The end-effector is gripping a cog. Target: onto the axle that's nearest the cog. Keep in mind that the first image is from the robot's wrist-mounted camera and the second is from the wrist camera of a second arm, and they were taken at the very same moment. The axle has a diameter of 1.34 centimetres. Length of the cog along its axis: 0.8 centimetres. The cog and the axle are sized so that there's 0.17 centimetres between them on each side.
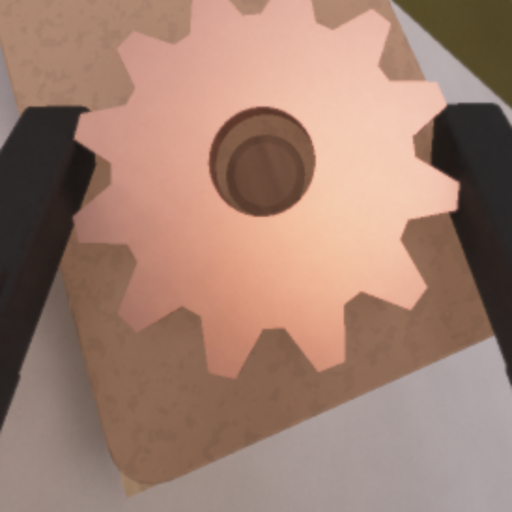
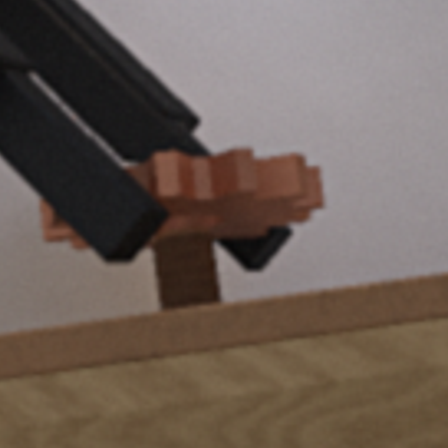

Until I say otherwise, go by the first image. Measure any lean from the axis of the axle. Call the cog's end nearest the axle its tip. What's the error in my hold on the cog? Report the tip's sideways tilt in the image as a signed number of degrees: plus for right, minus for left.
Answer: 3°
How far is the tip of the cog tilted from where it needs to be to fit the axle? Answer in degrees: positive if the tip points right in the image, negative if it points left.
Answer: +3°
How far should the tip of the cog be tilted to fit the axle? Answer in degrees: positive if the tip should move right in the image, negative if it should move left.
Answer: -3°
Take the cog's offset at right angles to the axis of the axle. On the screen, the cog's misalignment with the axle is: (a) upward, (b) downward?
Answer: (a) upward
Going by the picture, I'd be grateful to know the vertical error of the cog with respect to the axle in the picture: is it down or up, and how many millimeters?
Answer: Up, 1 mm
